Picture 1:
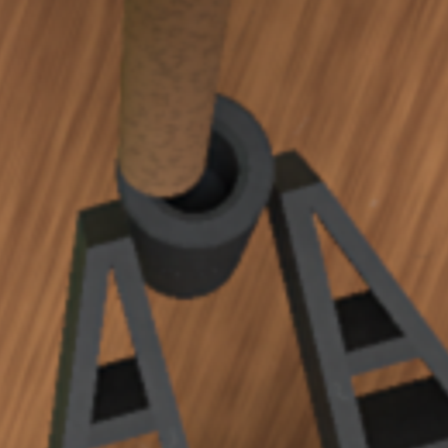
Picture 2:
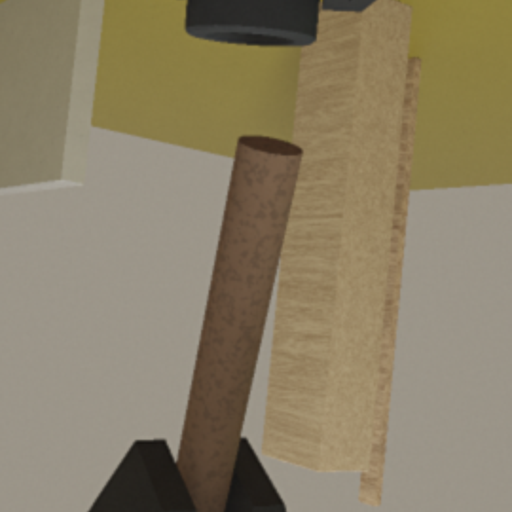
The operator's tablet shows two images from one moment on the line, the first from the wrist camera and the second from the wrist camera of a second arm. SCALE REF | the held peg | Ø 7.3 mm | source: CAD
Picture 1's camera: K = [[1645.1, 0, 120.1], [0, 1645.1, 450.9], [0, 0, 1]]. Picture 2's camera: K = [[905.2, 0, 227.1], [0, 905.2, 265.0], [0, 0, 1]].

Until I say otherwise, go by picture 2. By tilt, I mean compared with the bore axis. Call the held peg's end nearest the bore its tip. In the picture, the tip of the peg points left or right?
right
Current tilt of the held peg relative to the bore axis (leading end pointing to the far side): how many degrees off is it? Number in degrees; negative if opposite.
-14
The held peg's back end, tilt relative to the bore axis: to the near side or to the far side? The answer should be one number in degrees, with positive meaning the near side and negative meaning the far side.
-14
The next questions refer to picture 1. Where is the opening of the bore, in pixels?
[194, 168]
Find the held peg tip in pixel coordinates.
[161, 155]
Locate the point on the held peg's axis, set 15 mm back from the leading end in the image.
[170, 68]
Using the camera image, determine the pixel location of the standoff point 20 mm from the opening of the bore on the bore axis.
[201, 124]
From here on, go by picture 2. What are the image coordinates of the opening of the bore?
[250, 38]
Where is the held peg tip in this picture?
[270, 145]
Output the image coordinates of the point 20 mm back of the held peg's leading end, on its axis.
[237, 308]
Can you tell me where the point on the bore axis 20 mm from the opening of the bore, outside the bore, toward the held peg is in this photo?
[235, 223]
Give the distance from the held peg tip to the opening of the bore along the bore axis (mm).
11.1 mm
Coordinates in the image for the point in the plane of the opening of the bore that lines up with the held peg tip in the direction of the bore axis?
[279, 41]
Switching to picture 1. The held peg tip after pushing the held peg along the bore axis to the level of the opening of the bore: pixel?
[161, 178]
